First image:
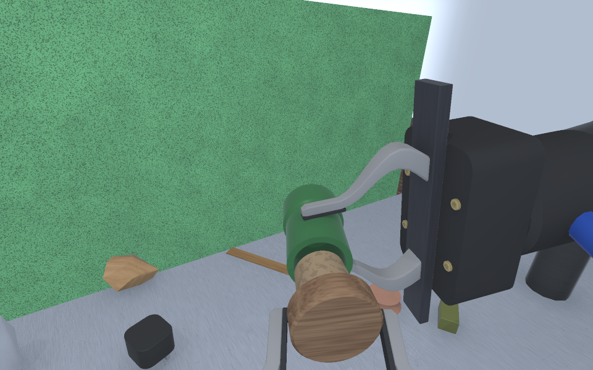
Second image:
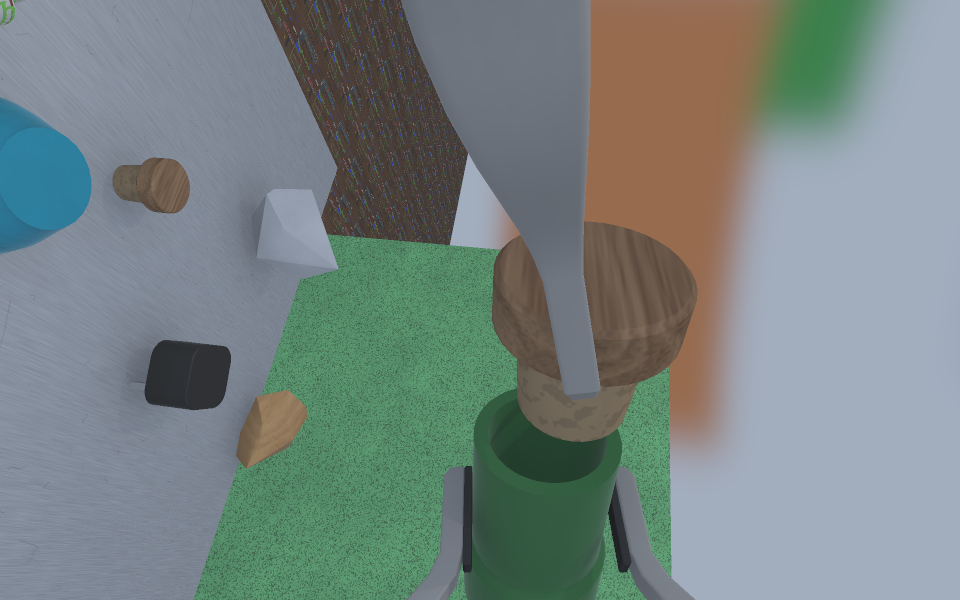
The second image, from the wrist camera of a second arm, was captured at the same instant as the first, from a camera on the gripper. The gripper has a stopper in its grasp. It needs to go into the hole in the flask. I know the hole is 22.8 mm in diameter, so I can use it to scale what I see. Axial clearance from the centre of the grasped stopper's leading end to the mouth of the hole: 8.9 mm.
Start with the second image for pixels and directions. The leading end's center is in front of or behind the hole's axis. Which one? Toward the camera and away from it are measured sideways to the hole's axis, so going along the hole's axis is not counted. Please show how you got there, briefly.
The second image: leading end at [571, 397], hole at [547, 434]
The first image: leading end at [319, 271], hole at [319, 264]
Let g be the gap along the axis, d the offset away from the second image's camera, and s the offset to the right in the second image
s ≈ 3.6 mm
In the second image it looks 7.4 mm out along the axis: 0.7 g + 0.71 d - 0.02 s = 7.4
In the first image it looks -0.7 mm across the axis (right is positive): -0.96 d + 0.27 s = -0.7
Solving: g = 8.9 mm, d = 1.7 mm
=> Behind
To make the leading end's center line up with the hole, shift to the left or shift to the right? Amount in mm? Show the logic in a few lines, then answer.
Leading end at [571, 397], hole at [547, 434]
Gap along the axis ≈ 8.9 mm
Pushed straight in, it lands at [566, 431]
Its miss has a component of 18.6 px to the right
Scale that way ≈ 5.23 px/mm
Offset = 18.6 / 5.23 = 3.6 mm
=> 3.6 mm left
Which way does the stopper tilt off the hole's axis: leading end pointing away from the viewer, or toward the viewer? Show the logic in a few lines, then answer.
If it were straight, the stopper would be seen about 49° from end-on
It's seen about 43° from end-on
Its tail end leans 49 - 43 = 6° toward the viewer, so its leading end points away from the viewer
=> Away
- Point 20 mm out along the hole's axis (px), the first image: [325, 299]
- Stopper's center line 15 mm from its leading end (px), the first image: [327, 299]
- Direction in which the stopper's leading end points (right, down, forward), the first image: [-0.14, -0.41, 0.90]
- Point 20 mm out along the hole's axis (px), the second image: [557, 352]
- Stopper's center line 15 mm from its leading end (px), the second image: [581, 337]
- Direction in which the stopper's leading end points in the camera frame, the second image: [-0.01, 0.79, 0.61]
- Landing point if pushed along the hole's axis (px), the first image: [317, 257]
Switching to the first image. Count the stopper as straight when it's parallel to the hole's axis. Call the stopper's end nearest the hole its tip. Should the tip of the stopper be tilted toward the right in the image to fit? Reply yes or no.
yes
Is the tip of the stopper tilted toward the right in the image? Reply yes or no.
no
